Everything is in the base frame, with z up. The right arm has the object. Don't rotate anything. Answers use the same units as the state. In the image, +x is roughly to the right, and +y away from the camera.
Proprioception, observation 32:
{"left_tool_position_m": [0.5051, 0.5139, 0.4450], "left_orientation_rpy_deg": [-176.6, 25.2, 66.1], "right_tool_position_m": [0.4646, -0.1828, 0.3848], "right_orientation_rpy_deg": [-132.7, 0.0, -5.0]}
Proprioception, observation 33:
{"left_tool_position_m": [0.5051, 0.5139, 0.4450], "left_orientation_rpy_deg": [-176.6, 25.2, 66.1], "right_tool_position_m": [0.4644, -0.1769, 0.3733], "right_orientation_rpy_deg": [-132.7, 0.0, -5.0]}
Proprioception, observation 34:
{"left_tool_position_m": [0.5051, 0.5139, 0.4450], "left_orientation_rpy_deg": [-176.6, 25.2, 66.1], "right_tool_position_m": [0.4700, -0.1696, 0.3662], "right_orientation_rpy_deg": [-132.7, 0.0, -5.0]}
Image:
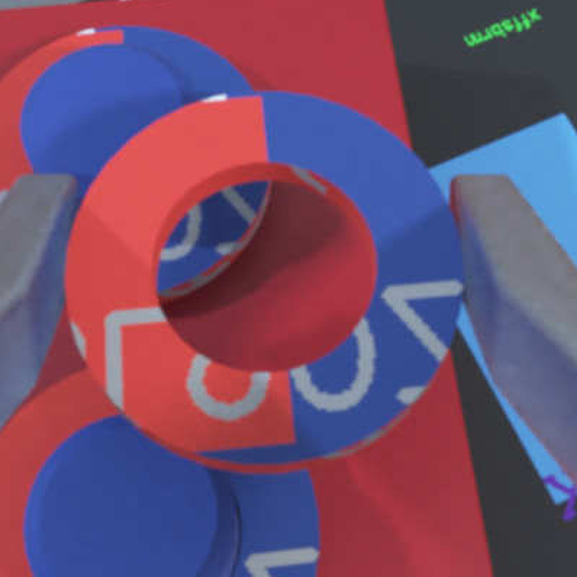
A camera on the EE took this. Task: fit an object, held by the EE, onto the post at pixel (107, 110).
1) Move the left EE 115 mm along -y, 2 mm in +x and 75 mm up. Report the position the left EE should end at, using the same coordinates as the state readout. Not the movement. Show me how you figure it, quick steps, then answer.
Now at [0.5051, 0.5139, 0.4450]
Move by [0.0020, -0.1150, 0.0750]
x: 0.5051 + 0.0020 = 0.5071
y: 0.5139 - 0.1150 = 0.3989
z: 0.4450 + 0.0750 = 0.5200
Final answer: [0.5071, 0.3989, 0.5200]

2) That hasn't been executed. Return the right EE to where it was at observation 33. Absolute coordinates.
[0.4644, -0.1769, 0.3733]
